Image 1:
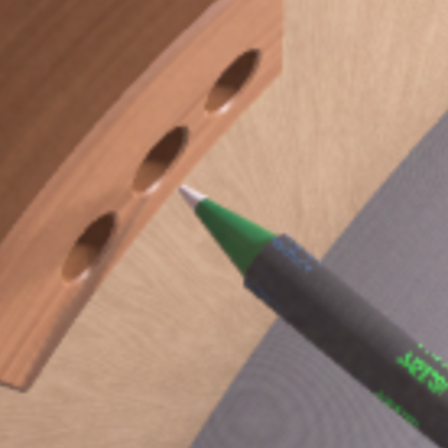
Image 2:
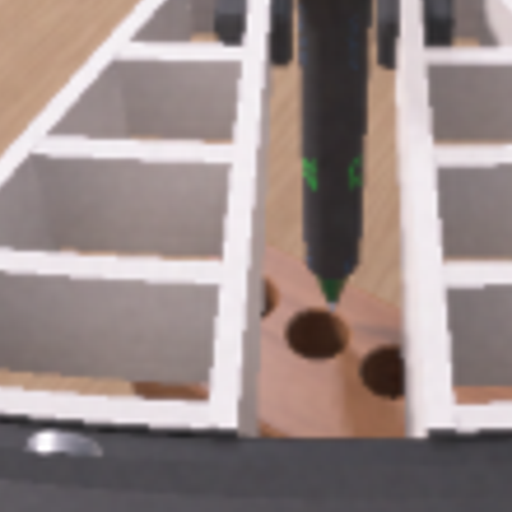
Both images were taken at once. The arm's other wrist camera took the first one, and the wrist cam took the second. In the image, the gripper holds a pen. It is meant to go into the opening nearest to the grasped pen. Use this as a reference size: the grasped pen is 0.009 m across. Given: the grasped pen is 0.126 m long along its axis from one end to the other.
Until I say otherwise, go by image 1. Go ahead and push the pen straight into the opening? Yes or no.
No. Tilt the pen's back end 3° toward the top of the picture and 7° to the far side, pivoting on its leading end. Move the pen 1.2 mm toward the top of the picture and 3.3 mm to the near side. Then slide it straight in.
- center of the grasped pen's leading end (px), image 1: (180, 188)
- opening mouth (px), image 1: (160, 162)
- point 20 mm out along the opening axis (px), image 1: (267, 243)
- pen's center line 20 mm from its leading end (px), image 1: (278, 271)
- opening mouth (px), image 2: (318, 333)
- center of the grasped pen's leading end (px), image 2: (332, 309)
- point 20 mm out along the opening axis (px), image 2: (317, 262)
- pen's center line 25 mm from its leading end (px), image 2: (332, 231)
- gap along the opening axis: 3.6 mm
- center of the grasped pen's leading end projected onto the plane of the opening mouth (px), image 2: (332, 321)
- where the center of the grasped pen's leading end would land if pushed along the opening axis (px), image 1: (162, 174)
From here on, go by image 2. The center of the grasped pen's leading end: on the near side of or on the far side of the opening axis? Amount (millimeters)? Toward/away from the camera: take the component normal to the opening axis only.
2.7 mm to the far side
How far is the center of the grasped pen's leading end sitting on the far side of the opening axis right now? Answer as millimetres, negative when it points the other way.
2.7
